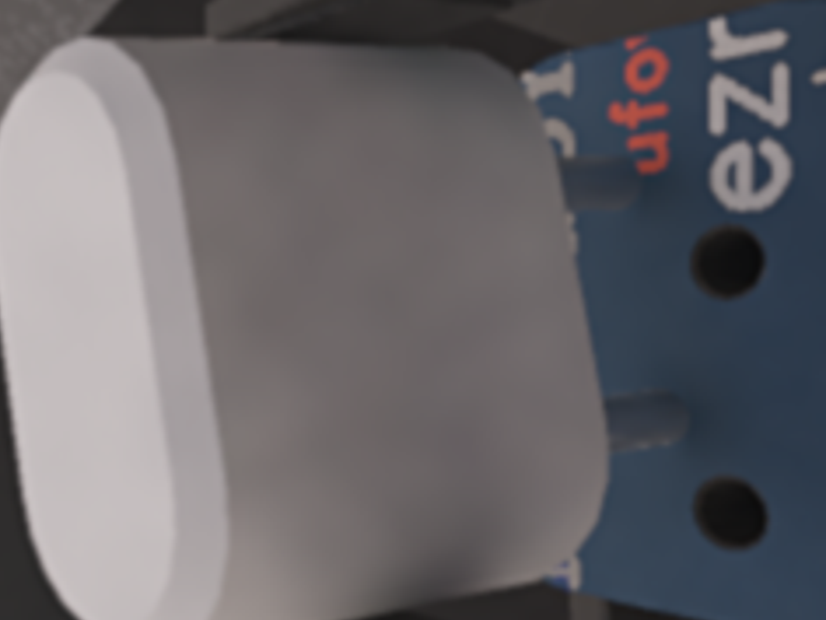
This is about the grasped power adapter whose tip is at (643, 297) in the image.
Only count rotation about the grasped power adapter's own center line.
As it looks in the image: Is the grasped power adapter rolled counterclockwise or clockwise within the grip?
Counterclockwise

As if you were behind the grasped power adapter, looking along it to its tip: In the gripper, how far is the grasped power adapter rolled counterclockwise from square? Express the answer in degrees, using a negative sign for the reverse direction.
8.7

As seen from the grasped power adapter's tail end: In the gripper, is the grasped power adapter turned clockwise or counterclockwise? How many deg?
Counterclockwise, 8.7 degrees

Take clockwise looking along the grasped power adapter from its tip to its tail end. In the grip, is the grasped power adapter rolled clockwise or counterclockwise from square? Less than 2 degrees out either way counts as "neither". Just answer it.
Clockwise
